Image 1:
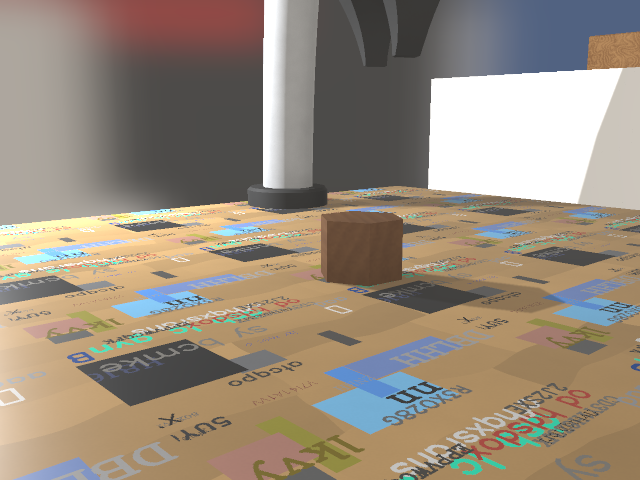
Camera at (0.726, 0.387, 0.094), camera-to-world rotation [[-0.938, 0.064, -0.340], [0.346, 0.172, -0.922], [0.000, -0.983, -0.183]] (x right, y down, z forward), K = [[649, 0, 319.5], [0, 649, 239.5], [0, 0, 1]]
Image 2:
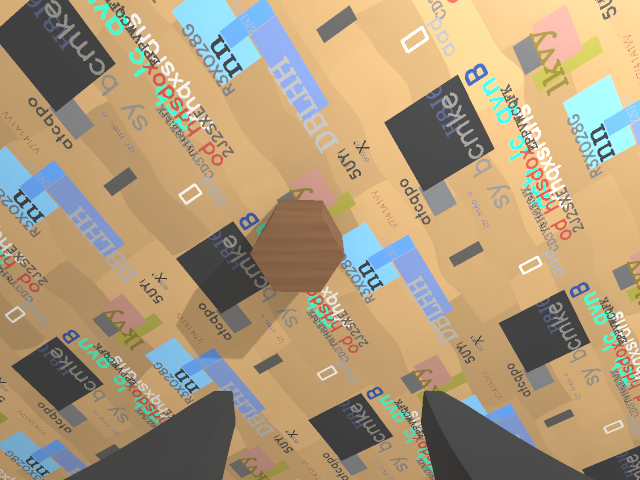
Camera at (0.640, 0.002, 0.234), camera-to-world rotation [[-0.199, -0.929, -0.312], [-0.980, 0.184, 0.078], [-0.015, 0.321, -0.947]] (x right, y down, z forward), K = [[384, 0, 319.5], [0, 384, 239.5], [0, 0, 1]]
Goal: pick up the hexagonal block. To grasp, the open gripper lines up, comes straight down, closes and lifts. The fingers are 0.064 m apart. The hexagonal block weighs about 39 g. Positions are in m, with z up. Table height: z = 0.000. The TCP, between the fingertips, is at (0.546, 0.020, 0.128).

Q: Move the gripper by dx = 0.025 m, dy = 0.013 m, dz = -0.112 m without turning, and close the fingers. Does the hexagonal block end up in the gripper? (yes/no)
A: yes

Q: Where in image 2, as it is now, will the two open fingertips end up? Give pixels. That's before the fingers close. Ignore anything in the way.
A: (244, 240) and (351, 239)

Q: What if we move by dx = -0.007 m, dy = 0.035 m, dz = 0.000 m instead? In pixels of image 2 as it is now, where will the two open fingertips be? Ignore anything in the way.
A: (144, 437) and (324, 438)

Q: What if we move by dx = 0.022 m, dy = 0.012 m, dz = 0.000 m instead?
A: (181, 359) and (378, 359)

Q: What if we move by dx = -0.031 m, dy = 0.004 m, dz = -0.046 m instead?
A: (264, 388) and (397, 388)

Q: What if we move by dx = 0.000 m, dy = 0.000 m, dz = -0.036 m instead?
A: (253, 346) and (402, 346)
